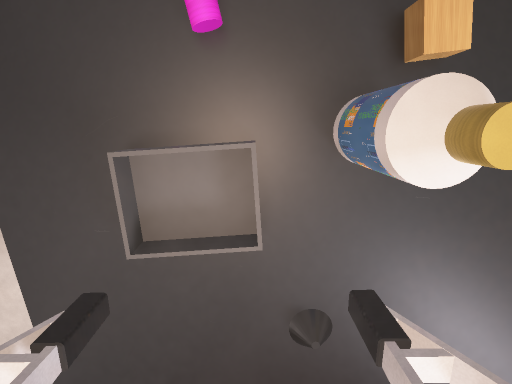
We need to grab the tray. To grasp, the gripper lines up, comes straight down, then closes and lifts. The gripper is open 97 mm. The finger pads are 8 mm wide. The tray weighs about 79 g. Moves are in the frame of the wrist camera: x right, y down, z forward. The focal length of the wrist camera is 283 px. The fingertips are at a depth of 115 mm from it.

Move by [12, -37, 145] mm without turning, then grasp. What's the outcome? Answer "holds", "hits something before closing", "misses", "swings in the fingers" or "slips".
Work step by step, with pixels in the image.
Open fingertips: [204, 201] and [310, 200]
Their height above the table: 19 mm
Way in: clear.
The fingers overlap it by 14 mm from their tips.
Width at the pads: 3 mm
Once gripped, the pads press on it head-on.
Weight: about 79 g
Center of mass: [193, 197], 60 mm horizontally from the middle of where it's gripped
The pads can hold that.
Answer: holds

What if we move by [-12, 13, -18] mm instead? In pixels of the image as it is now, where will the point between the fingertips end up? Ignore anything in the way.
[190, 361]

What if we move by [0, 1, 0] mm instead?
[229, 303]

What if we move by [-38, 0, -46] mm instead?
[56, 375]

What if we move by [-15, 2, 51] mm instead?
[212, 271]

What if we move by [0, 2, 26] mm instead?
[234, 286]

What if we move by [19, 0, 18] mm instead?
[272, 287]

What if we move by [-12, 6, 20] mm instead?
[208, 297]

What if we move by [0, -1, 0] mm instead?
[229, 300]
